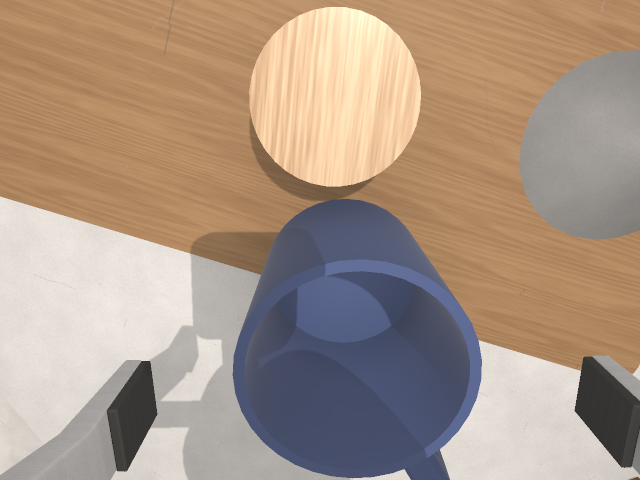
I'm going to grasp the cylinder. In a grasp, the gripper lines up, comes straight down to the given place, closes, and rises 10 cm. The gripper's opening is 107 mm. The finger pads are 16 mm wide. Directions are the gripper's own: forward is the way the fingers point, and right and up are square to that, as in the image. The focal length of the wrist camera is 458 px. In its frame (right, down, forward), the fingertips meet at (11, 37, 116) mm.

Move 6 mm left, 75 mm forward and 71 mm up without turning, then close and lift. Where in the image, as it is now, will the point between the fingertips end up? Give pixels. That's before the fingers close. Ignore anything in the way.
(332, 96)

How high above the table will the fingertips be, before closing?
30 mm

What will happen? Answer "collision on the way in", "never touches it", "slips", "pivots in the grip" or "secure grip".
secure grip

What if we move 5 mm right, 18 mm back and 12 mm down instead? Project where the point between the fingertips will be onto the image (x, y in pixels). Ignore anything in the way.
(395, 479)

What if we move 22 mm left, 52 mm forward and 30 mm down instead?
(295, 374)
